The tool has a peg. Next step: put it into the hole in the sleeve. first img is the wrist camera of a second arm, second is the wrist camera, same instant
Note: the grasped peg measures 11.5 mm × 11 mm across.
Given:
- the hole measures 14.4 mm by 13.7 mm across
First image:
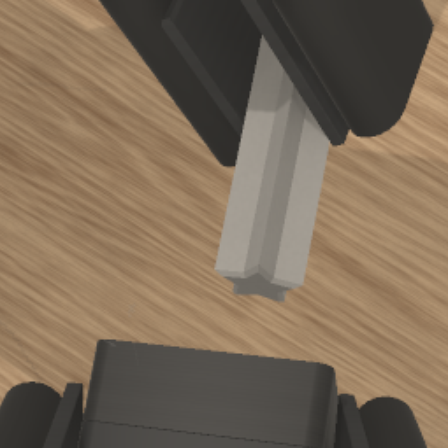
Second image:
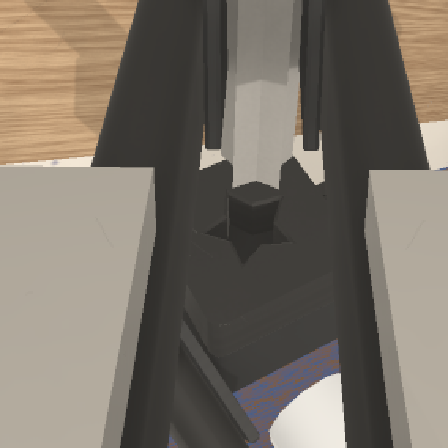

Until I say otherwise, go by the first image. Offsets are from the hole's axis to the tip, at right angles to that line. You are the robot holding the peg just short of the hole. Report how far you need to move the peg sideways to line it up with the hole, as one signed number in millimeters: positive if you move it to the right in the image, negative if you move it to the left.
-1.5 mm

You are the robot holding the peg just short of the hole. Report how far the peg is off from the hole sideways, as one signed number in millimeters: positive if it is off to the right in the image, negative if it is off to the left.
+1.5 mm

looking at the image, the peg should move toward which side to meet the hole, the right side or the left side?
the left side

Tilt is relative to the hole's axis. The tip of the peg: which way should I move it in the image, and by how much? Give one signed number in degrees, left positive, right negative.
-2°

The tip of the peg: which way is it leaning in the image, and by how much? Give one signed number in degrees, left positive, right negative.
2°

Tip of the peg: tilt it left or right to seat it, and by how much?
Right by 2°
